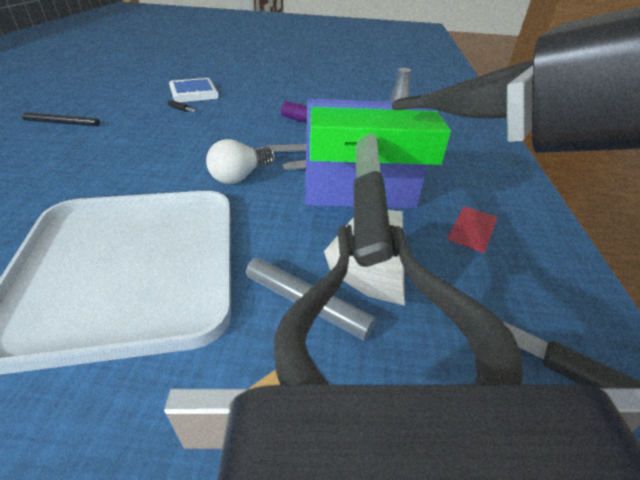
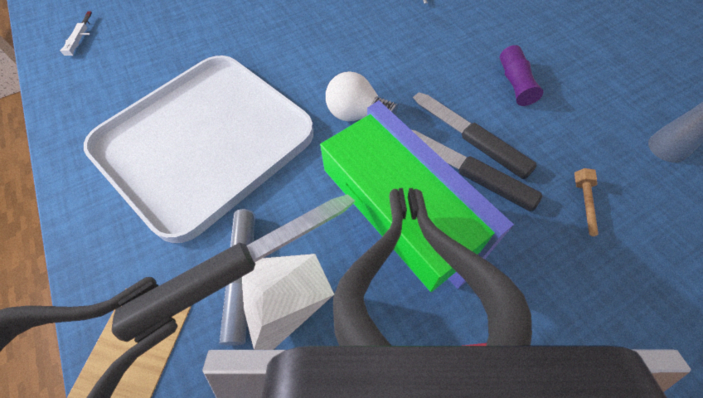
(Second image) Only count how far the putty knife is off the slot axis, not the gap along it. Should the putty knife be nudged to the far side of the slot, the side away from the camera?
Yes
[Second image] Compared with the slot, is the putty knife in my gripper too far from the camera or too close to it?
It's too close to the camera.
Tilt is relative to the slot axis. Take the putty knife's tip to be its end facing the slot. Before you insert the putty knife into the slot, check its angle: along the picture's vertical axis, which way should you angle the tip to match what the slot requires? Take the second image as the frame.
Up
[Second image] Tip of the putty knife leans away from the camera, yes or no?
No
